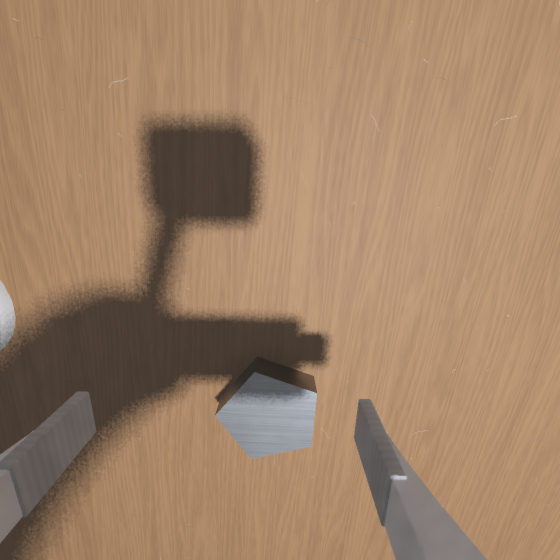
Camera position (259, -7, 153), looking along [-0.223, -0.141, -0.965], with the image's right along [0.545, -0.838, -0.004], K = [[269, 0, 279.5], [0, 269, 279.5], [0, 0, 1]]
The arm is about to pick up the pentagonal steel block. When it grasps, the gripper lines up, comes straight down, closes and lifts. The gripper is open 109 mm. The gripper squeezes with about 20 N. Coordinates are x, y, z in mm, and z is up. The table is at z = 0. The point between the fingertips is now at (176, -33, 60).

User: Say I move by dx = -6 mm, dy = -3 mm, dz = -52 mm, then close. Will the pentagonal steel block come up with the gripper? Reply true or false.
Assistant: false

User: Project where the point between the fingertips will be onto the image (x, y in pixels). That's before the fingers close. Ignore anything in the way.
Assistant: (240, 360)
